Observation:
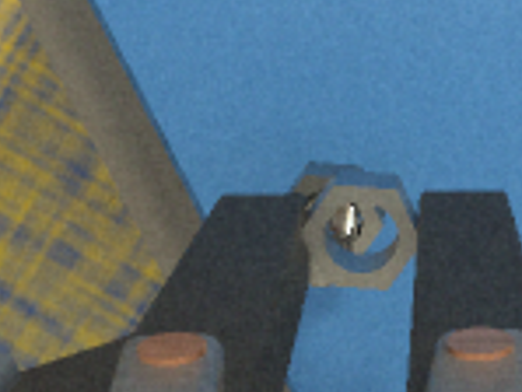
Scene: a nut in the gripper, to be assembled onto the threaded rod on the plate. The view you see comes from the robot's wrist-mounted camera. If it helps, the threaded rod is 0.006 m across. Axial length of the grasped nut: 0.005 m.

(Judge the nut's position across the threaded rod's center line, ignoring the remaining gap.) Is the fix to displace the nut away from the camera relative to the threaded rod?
Yes
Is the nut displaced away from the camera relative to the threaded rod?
No
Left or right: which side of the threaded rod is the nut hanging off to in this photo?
right
